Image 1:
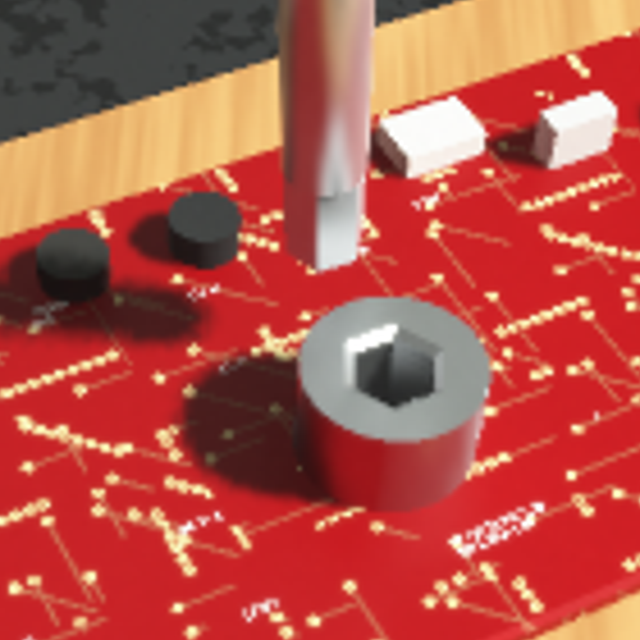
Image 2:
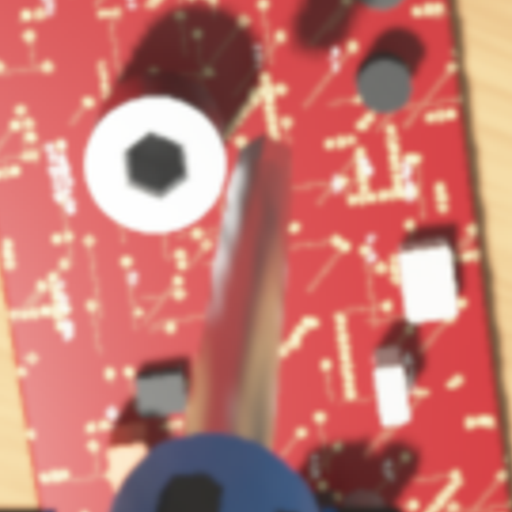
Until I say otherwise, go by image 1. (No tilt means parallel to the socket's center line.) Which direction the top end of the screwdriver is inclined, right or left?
It is inclined to the left.
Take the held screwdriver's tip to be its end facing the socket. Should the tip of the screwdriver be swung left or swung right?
It should be swung left.
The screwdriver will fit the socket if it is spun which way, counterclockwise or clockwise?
counterclockwise
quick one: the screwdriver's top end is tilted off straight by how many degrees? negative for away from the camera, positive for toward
+6°
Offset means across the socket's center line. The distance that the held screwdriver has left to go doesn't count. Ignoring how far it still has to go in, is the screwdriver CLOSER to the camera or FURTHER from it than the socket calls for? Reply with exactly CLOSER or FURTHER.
FURTHER
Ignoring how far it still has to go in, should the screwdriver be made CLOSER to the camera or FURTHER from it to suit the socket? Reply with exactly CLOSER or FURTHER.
CLOSER
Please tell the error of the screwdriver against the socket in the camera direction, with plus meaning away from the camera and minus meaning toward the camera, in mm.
+11 mm
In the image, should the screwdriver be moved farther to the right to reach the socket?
Yes
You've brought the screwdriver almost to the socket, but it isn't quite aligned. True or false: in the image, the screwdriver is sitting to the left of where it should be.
True
